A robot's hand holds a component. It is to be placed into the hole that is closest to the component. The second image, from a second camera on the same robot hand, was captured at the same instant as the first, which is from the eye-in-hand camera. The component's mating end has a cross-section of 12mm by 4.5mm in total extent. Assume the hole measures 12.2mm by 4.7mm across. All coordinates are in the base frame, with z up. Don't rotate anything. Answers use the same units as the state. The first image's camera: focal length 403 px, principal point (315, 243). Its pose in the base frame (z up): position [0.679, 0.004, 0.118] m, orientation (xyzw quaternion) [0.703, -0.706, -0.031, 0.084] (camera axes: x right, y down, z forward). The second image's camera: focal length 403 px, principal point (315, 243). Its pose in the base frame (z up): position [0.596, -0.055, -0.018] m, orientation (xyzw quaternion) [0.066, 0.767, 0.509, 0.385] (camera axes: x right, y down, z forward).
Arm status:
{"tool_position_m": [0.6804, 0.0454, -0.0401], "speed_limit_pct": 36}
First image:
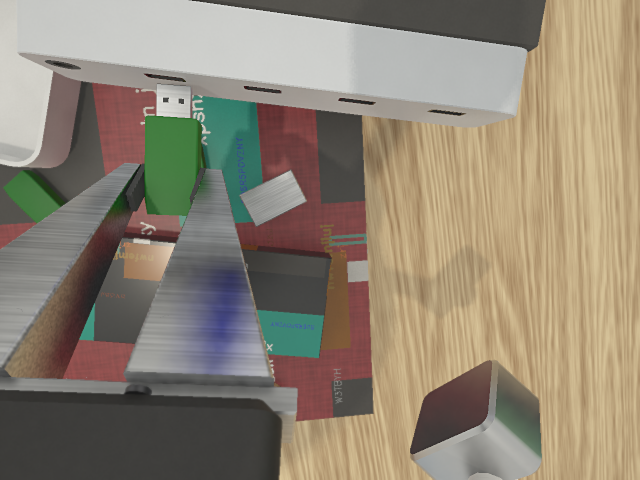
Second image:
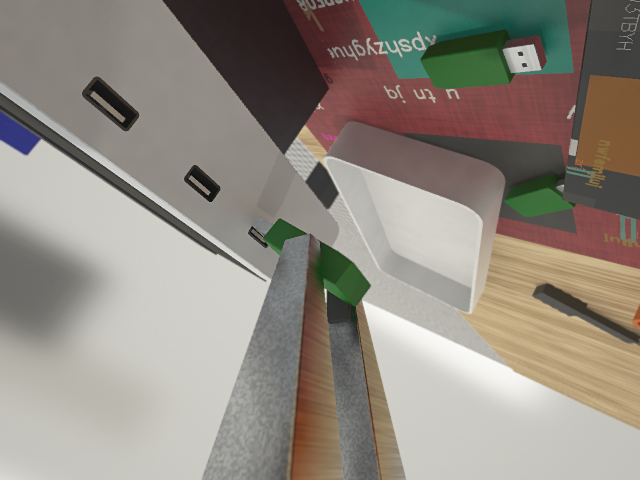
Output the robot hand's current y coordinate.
0.0454
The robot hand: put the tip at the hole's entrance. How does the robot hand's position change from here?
[0.0026, 0.0029, 0.0018]
